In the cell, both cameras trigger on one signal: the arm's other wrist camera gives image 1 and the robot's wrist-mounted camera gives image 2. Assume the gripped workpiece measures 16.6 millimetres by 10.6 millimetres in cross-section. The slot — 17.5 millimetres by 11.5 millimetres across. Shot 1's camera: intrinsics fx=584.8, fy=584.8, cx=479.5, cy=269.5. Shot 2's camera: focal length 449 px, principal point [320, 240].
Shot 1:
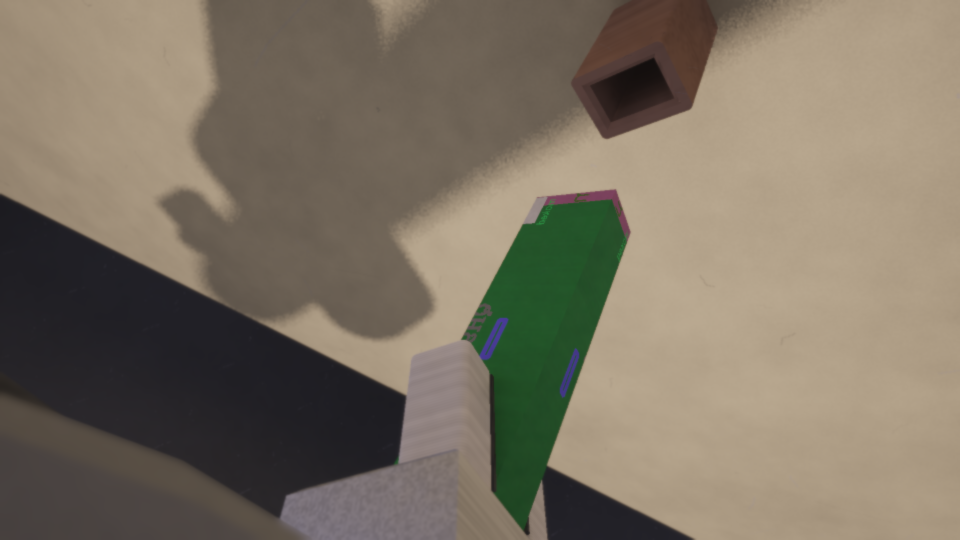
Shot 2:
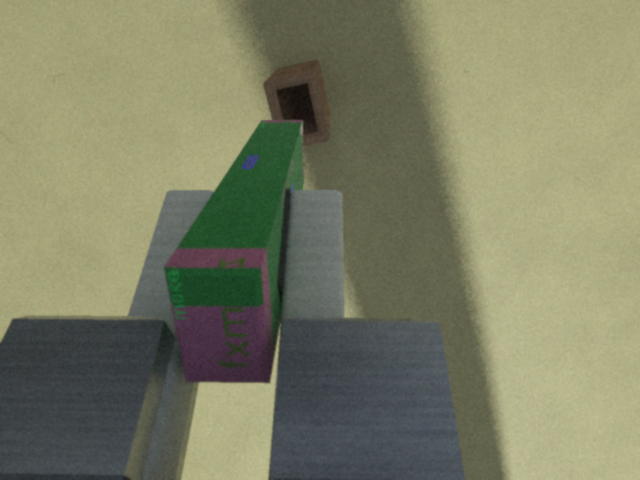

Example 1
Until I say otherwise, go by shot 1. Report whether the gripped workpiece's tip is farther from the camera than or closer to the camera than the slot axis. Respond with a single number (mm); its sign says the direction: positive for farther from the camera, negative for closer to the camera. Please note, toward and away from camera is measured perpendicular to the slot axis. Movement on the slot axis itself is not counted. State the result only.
-0.5

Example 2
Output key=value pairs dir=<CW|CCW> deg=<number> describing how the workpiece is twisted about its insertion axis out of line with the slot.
dir=CW deg=12

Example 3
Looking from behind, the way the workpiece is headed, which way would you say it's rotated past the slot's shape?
Clockwise.

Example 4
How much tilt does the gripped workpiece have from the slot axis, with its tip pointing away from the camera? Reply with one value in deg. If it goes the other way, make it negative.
0

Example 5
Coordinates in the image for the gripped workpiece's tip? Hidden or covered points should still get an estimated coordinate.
[584, 212]

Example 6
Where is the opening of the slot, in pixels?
[630, 94]

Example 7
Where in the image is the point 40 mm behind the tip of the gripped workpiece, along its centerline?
[511, 374]

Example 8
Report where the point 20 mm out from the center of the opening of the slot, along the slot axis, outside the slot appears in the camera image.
[608, 140]

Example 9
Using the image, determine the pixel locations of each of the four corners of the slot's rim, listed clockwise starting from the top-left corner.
[588, 88], [652, 59], [673, 101], [609, 125]

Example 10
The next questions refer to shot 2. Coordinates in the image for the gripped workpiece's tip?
[283, 150]

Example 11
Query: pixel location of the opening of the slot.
[297, 112]

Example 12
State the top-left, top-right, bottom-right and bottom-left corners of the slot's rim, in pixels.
[275, 90], [307, 83], [318, 133], [287, 139]

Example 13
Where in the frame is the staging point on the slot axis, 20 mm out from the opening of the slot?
[292, 124]

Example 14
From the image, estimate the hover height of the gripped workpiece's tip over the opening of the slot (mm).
44.9 mm

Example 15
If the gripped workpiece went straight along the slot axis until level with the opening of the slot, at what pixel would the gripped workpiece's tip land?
[295, 116]

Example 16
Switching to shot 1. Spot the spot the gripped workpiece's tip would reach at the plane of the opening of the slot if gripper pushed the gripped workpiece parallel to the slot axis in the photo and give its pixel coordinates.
[636, 95]

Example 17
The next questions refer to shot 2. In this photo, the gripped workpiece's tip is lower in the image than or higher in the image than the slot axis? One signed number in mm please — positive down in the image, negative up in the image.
1.5

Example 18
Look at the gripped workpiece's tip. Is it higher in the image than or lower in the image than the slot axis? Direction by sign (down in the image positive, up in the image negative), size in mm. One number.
1.5
